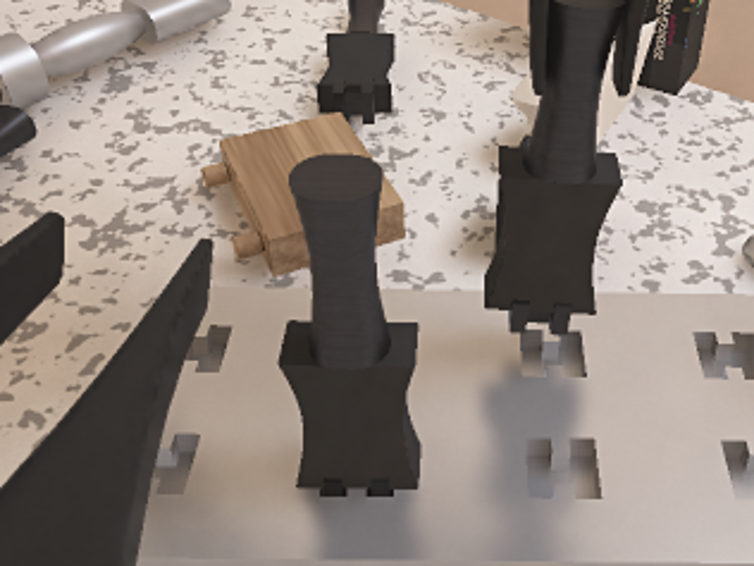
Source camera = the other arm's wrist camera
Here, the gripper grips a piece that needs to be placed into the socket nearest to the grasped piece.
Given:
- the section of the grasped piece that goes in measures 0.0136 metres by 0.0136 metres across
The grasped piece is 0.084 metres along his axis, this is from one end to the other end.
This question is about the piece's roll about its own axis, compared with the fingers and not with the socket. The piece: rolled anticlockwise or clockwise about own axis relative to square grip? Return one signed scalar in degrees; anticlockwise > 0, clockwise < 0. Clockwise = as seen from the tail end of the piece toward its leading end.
0
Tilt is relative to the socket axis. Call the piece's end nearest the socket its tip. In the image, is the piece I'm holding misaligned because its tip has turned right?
No
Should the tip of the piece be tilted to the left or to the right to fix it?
The tip should be tilted to the right.
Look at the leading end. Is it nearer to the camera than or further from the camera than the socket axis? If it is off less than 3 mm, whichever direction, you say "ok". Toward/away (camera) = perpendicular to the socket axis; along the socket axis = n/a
ok
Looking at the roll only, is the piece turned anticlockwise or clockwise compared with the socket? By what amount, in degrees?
0 deg
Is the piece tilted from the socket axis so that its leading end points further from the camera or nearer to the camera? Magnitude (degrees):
Nearer, 1 deg
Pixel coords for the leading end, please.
(536, 314)
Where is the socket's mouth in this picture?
(552, 352)
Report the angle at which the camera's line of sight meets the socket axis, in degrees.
43 deg
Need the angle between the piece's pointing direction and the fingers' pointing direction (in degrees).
9 deg
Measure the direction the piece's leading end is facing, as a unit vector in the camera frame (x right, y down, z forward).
[-0.08, 0.81, 0.58]
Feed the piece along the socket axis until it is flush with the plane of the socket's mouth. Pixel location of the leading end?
(533, 348)
